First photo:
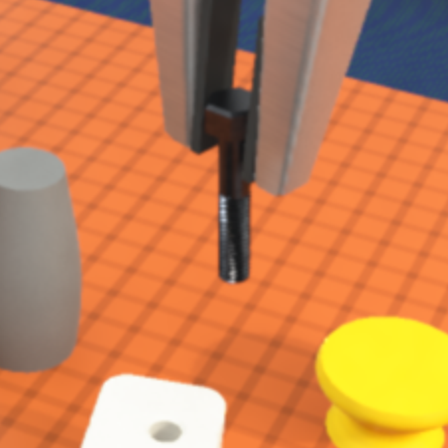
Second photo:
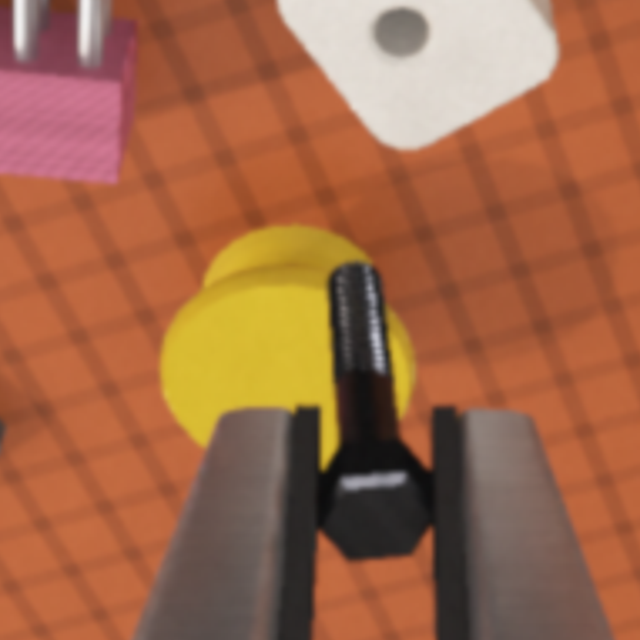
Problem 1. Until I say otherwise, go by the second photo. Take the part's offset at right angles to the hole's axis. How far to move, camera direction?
10 mm toward the camera.

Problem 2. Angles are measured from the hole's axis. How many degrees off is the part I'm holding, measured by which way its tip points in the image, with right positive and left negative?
-4°

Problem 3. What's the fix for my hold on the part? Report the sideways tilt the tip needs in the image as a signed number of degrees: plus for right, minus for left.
4°

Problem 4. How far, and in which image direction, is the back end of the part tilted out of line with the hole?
4° to the right

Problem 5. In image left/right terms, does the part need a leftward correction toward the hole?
No

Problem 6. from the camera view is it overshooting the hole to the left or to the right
to the left

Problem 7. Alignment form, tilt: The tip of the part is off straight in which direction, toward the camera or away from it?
The tip is off straight by 3° away from the camera.
